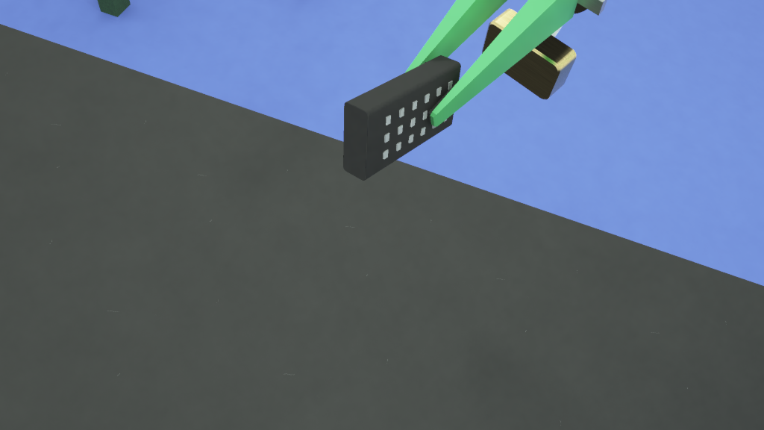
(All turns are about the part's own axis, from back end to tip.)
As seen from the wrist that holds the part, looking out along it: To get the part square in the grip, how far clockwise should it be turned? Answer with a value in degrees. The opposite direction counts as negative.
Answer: -14
